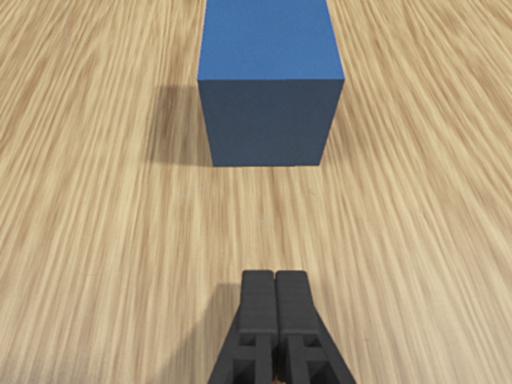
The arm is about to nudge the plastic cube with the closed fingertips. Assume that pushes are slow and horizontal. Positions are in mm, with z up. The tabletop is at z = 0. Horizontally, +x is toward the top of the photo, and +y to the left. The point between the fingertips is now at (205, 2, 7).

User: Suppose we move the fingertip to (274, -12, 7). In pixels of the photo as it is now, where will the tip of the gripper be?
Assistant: (302, 120)

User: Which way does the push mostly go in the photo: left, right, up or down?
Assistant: up

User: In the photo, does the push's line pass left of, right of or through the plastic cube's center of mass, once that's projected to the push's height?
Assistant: Right of it

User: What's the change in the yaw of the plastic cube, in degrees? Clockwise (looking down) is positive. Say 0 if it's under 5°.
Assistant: -22

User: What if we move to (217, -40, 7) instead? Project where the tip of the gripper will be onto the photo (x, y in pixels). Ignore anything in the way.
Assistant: (404, 252)
